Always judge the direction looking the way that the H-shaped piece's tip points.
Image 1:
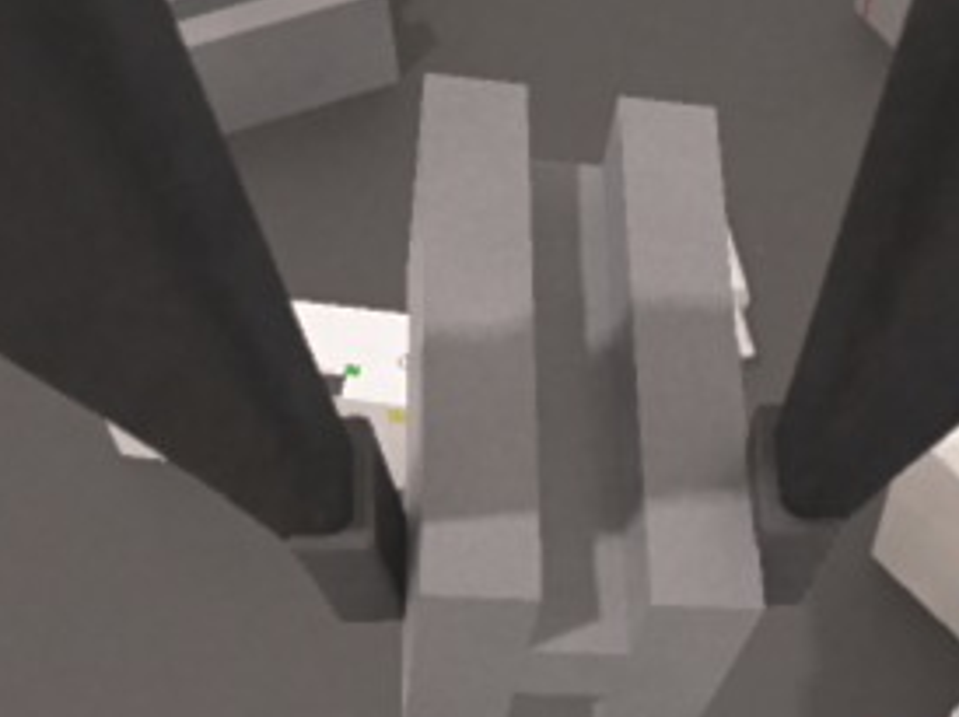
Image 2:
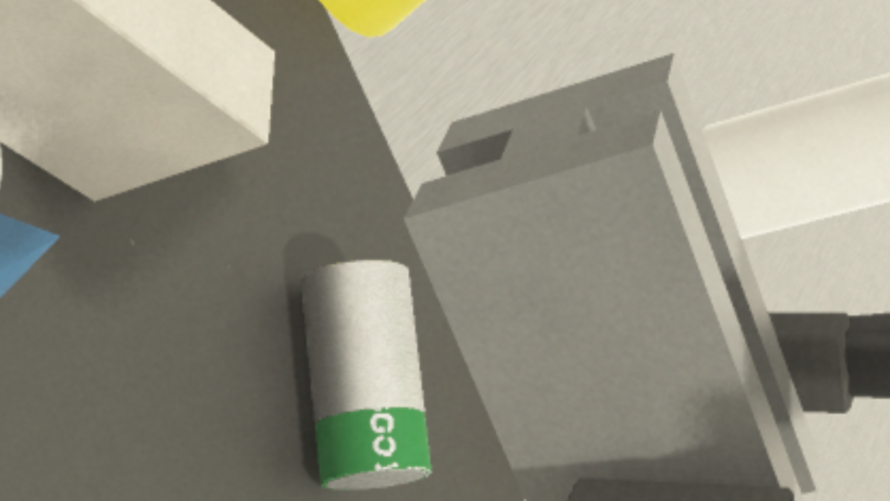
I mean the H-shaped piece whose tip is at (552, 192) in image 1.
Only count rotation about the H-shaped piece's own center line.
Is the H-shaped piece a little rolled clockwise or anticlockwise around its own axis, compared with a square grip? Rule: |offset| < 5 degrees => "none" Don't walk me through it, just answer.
clockwise
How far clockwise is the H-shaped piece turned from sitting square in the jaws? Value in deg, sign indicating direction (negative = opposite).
+10
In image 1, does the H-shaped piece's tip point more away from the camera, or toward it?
away
